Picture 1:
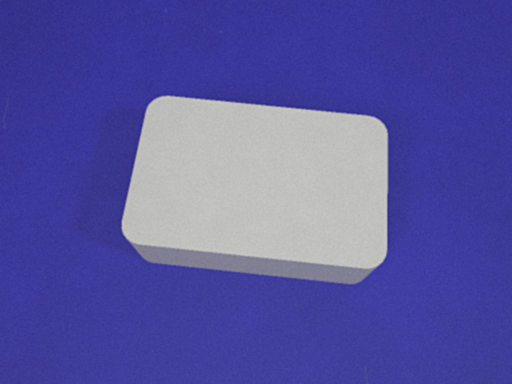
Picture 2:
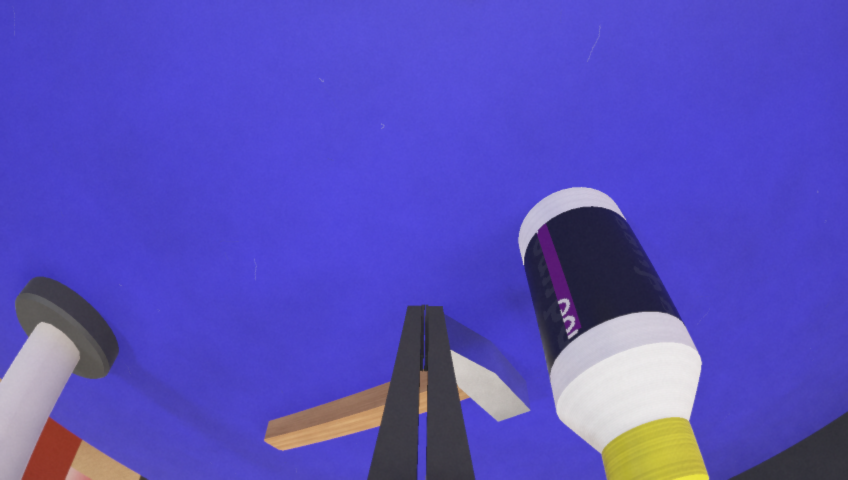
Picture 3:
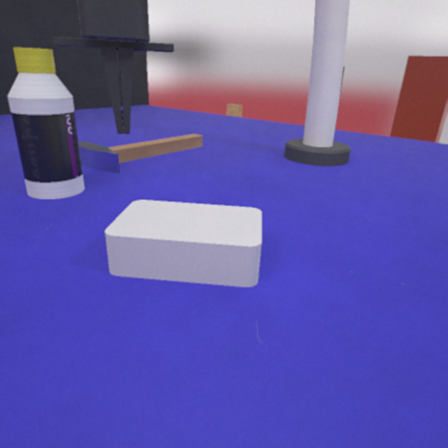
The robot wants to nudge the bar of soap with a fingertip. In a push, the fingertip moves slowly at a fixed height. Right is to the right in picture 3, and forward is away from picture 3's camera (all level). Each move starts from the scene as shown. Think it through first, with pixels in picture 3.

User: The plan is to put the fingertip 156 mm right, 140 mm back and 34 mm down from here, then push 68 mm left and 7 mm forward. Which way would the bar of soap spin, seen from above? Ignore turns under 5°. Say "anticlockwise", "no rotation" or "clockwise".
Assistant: Center of mass: [189, 238]
Path: [326, 240] to [213, 231]
The line of the push goes through the center of mass.
That leaves almost no lever to turn it.
Answer: no rotation

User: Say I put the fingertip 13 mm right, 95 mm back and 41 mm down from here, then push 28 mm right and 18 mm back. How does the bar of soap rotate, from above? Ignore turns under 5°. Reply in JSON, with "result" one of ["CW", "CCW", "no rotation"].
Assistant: Center of mass: [189, 238]
Path: [111, 213] to [145, 225]
Looking along the push, its line passes 1 mm right of the center of mass.
That leaves almost no lever to turn it.
Answer: {"result": "no rotation"}

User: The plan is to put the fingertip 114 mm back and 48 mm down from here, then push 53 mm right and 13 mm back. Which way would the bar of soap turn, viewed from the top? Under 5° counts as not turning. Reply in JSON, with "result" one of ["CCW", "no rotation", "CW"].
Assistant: Center of mass: [189, 238]
Path: [85, 234] to [159, 245]
The line of the push goes through the center of mass.
That leaves almost no lever to turn it.
Answer: {"result": "no rotation"}

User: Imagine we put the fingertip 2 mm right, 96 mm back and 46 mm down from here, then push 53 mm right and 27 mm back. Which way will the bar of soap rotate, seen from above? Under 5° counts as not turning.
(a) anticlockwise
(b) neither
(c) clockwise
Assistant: Center of mass: [189, 238]
Path: [96, 221] to [163, 240]
Looking along the push, its line passes 1 mm right of the center of mass.
That leaves almost no lever to turn it.
Answer: b
